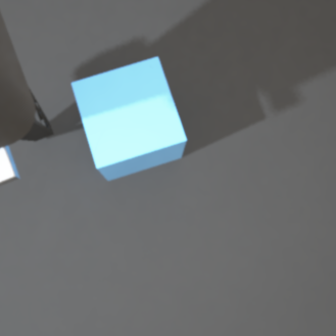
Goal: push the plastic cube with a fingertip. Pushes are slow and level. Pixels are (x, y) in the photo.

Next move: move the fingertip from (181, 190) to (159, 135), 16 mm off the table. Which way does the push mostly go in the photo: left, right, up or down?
up

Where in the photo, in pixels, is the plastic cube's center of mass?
(131, 123)

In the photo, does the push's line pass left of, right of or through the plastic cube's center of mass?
Right of it

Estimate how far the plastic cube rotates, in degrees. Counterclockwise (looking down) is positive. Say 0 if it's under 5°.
20
